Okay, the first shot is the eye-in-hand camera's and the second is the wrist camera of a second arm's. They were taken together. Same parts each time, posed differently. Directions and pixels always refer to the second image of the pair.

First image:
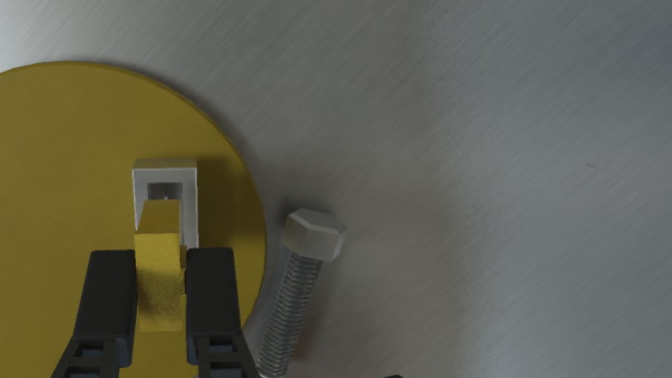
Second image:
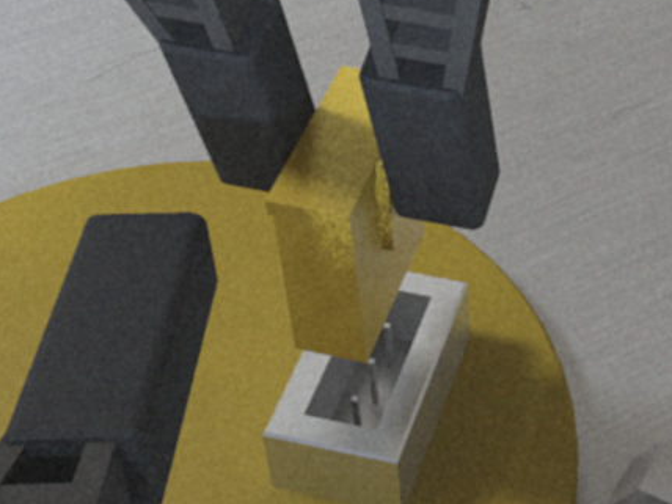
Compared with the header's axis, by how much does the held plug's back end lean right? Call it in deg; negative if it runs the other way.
-0.1
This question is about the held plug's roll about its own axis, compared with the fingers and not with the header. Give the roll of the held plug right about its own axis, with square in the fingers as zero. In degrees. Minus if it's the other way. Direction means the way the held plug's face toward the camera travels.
0.0
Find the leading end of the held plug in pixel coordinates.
(362, 290)
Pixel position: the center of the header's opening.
(370, 353)
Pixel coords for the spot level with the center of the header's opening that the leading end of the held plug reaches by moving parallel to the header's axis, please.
(369, 355)
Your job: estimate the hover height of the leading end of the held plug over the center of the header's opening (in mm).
12.0

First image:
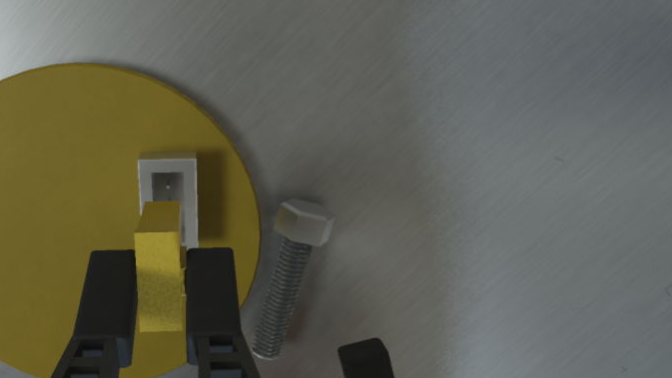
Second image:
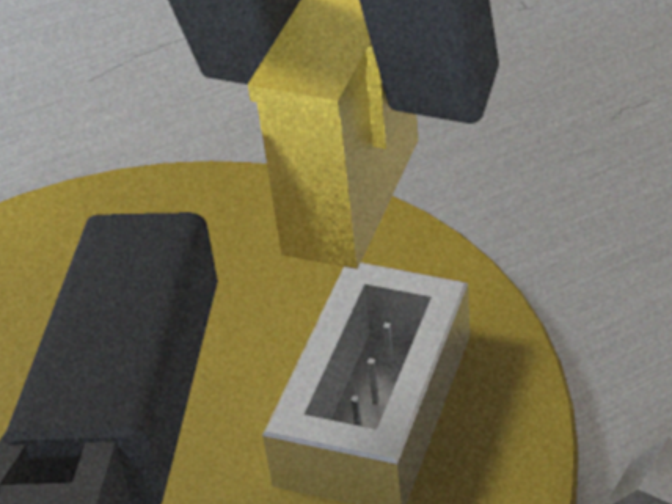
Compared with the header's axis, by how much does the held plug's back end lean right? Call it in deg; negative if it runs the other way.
0.0
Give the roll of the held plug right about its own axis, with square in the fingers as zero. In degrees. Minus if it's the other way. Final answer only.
0.0
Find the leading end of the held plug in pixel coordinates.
(353, 197)
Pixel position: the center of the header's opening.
(370, 353)
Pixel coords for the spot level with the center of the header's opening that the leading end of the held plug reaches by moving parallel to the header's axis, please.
(370, 353)
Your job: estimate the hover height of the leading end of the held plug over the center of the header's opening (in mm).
27.1

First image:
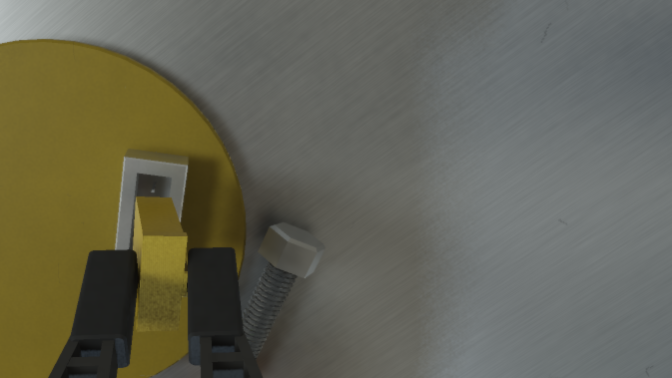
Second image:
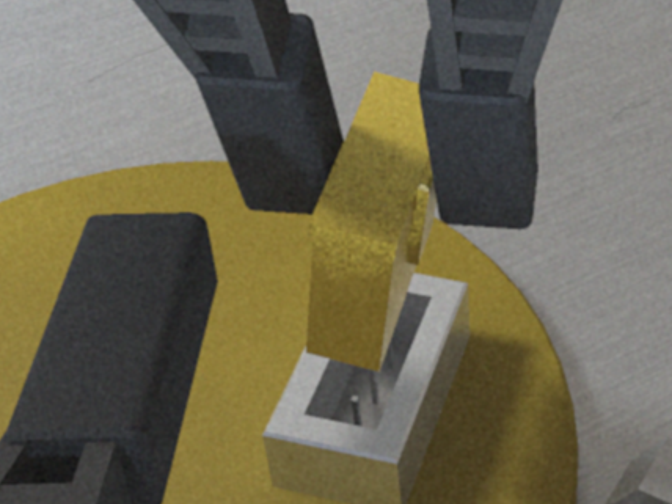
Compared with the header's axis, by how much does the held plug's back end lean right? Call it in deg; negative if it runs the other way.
7.2
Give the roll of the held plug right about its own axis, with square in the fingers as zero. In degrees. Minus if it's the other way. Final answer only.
-6.6
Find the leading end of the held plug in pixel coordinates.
(369, 291)
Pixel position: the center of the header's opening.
(370, 353)
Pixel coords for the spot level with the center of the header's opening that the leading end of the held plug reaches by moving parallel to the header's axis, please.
(377, 363)
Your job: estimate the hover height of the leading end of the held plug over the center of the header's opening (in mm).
13.2

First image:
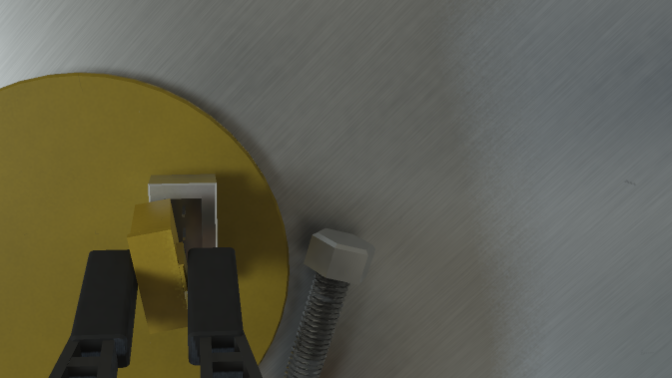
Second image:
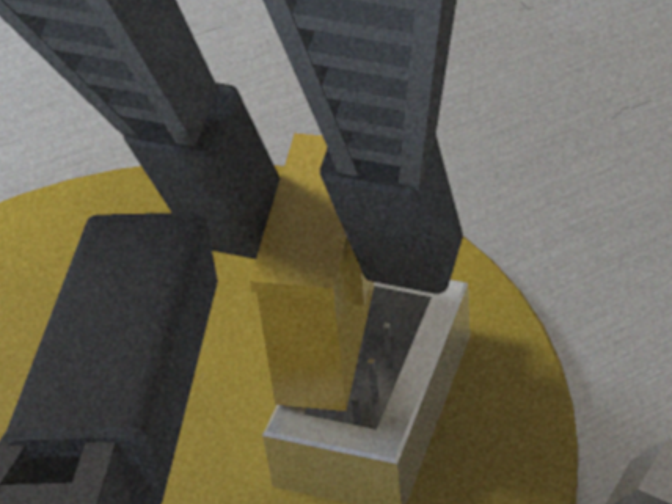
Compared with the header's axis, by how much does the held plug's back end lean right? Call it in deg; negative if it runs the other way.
0.9
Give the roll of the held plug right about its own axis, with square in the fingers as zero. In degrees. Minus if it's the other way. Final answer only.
9.0
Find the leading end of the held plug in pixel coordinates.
(327, 338)
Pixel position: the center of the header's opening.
(370, 353)
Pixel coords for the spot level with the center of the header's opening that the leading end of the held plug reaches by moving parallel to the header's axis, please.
(328, 342)
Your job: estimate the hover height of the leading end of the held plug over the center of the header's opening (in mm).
0.8

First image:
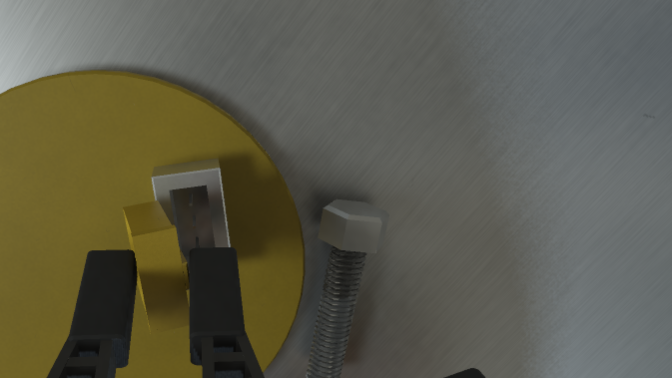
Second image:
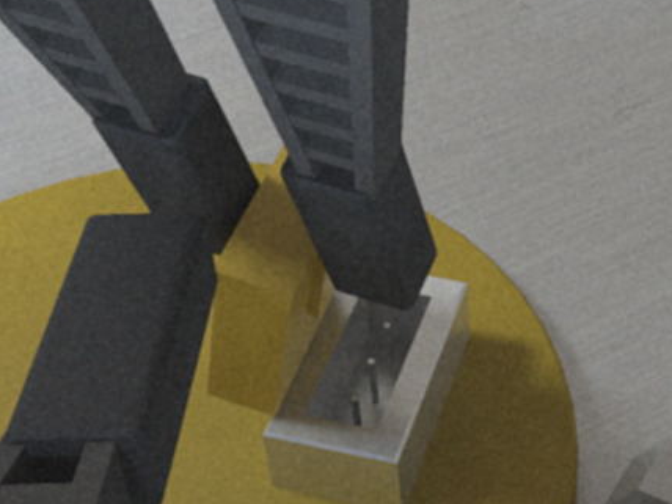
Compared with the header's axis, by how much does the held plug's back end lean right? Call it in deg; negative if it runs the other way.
10.3
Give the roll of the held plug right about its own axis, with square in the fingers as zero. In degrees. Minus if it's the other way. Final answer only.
7.1
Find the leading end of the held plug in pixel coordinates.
(274, 340)
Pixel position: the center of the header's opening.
(370, 353)
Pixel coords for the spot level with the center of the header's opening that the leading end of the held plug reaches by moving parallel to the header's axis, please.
(275, 345)
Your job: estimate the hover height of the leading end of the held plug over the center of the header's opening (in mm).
1.0

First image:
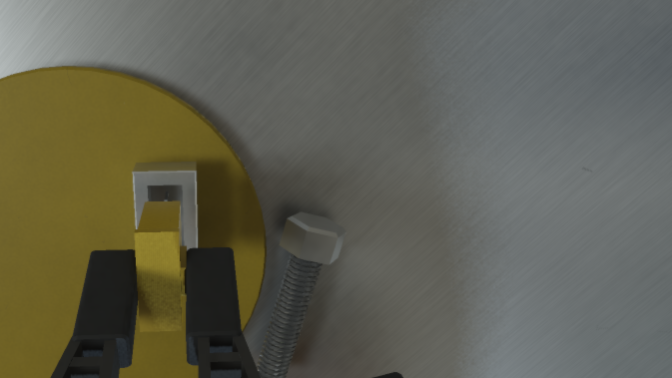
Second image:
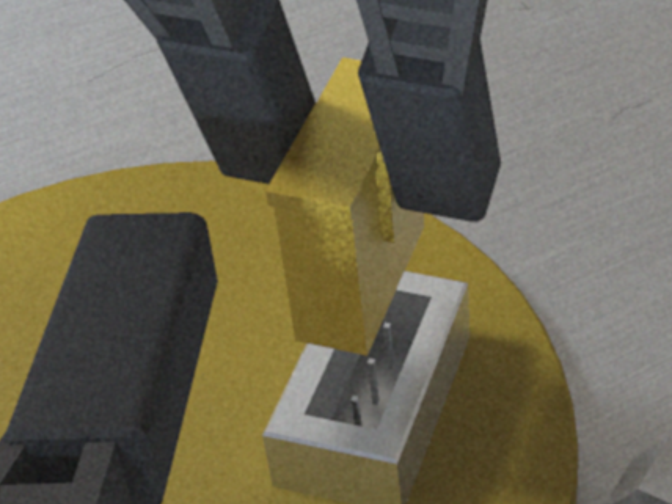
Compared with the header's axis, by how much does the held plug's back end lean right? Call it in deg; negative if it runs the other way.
0.1
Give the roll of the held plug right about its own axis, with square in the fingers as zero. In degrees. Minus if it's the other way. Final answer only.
0.0
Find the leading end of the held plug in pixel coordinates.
(362, 283)
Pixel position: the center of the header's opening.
(370, 353)
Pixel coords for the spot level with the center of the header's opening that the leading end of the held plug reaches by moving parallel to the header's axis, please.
(370, 354)
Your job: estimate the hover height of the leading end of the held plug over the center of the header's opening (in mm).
13.0
